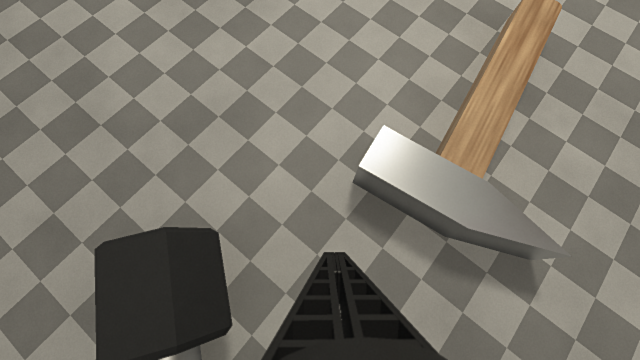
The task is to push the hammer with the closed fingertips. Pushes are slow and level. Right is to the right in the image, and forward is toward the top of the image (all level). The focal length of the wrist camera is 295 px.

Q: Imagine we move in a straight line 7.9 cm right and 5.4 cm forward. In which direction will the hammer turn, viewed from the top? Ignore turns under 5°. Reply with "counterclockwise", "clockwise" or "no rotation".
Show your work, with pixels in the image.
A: The push goes from [334, 266] to [472, 166].
In the image, it goes mostly right.
The center of mass is at [442, 183].
The push's line passes through the center of mass.
Pushing right, through the center of mass, slides it with almost no turn.
Answer: no rotation
